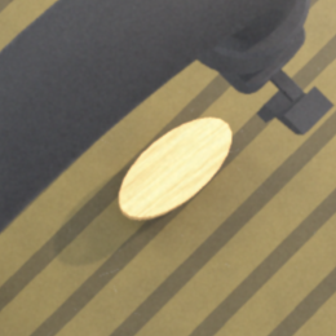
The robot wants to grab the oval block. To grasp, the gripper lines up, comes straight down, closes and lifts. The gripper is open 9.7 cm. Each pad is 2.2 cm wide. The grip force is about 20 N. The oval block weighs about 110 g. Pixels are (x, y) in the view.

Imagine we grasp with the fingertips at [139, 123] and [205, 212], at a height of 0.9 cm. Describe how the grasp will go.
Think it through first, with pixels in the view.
Way in: clear.
The fingers overlap it by 2.9 cm from their tips.
Width at the pads: 5.3 cm
Once gripped, the pads press on it head-on.
Weight: about 110 g
Center of mass: [174, 169], 0.1 cm horizontally from the middle of where it's gripped
The pads can hold that.
Answer: It's held firmly, and lifts cleanly.
